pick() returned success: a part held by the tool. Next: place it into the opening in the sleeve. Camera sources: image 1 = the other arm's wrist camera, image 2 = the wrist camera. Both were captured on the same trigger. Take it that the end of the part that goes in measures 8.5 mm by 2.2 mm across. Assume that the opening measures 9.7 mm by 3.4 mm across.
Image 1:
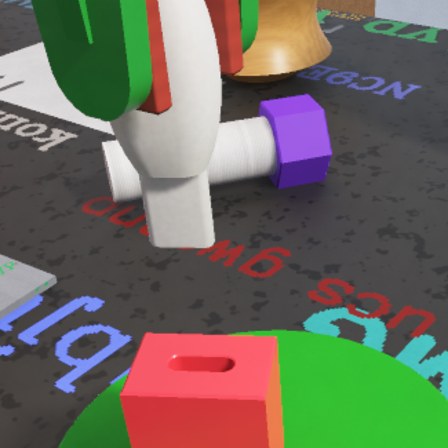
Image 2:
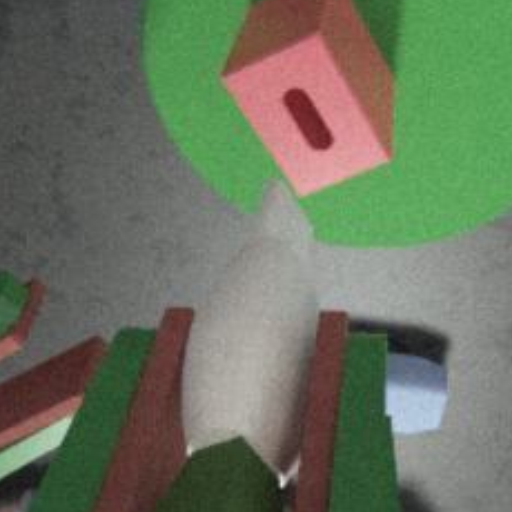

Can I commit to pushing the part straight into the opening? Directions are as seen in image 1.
Yes. It's lined up and straight, so guide it straight in.
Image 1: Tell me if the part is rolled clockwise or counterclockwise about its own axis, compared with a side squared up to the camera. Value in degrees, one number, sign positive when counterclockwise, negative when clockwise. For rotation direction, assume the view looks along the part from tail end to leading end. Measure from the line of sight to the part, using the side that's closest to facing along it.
-16
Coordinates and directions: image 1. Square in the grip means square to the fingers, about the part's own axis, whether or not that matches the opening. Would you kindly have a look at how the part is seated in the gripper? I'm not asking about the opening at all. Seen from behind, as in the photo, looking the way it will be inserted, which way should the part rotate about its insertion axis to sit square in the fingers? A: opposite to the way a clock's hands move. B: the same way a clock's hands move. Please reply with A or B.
B
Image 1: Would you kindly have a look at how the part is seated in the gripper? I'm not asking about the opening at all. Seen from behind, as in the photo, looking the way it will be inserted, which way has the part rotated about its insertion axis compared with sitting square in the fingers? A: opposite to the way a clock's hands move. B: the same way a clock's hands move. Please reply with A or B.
A
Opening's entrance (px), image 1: [201, 362]
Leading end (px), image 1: [182, 243]
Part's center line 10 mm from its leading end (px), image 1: [172, 172]
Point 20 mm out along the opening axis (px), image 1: [184, 243]
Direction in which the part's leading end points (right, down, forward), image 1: [0.03, 0.80, 0.60]
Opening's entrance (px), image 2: [308, 120]
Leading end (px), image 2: [289, 207]
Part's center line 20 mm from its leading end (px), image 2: [262, 337]
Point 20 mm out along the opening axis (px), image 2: [289, 209]
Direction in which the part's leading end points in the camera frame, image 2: [0.02, -0.55, 0.84]
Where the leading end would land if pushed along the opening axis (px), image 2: [308, 118]
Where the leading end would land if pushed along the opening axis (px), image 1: [199, 362]
